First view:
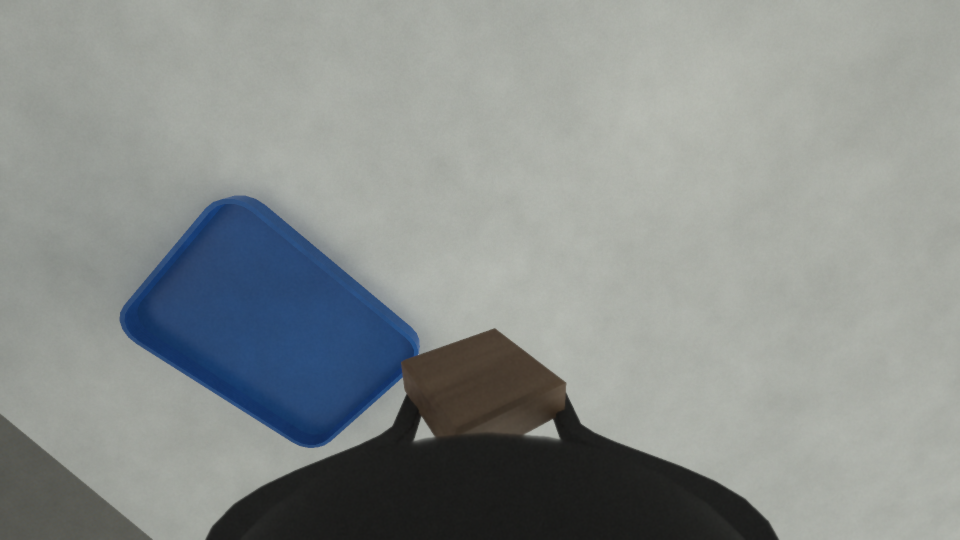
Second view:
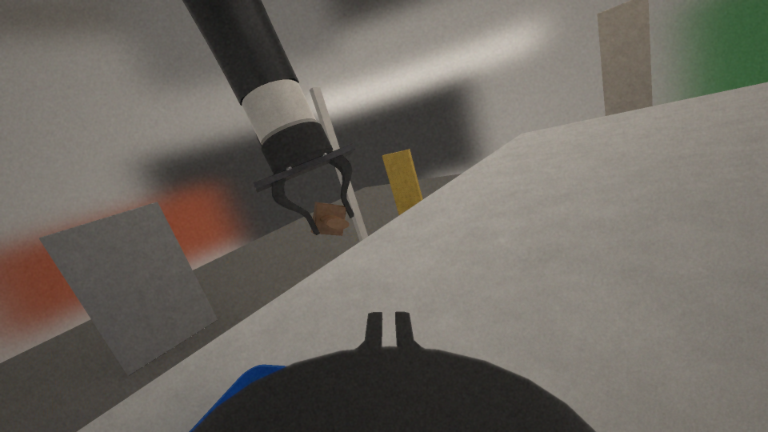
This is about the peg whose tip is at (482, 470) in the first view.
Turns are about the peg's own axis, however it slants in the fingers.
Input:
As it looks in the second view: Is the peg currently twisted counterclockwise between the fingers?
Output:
no
